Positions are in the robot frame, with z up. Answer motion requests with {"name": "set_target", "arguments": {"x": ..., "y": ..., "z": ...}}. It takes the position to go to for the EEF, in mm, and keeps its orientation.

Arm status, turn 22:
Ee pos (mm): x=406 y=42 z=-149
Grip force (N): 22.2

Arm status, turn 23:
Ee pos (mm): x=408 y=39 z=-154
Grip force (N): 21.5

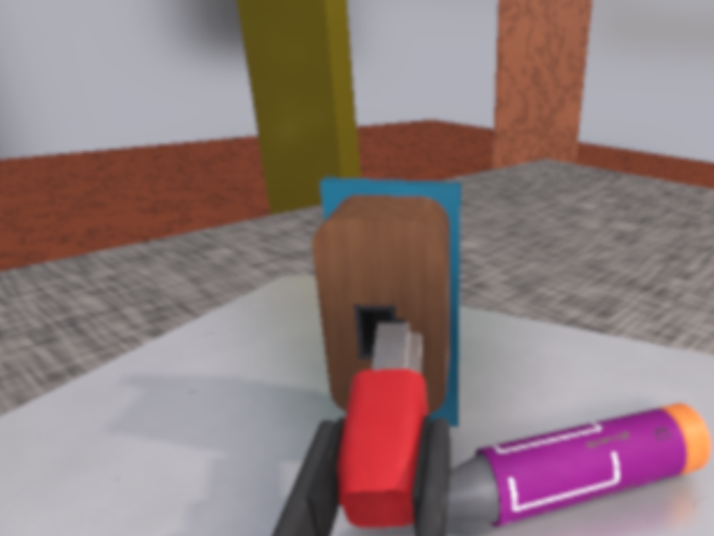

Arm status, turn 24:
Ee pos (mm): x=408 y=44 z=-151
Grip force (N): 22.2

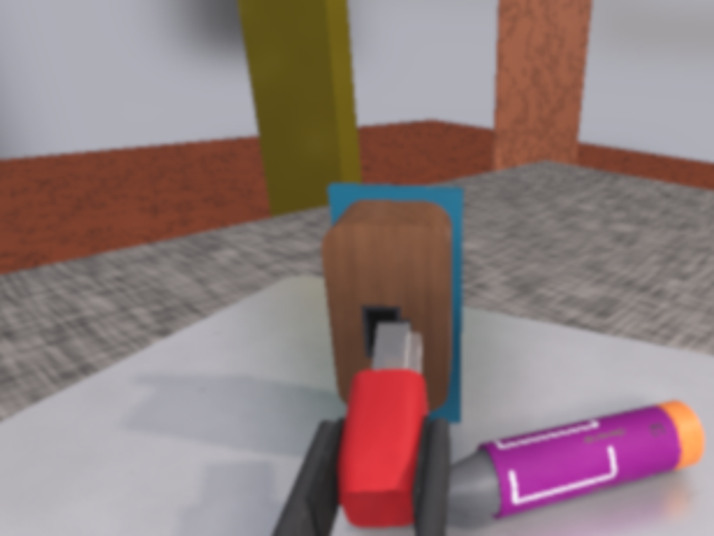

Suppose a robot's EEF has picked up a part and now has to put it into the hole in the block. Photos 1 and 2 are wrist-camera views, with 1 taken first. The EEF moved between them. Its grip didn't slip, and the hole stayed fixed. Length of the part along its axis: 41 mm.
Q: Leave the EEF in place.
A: {"name": "set_target", "arguments": {"x": 408, "y": 44, "z": -151}}

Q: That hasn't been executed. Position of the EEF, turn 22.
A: x=406 y=42 z=-149
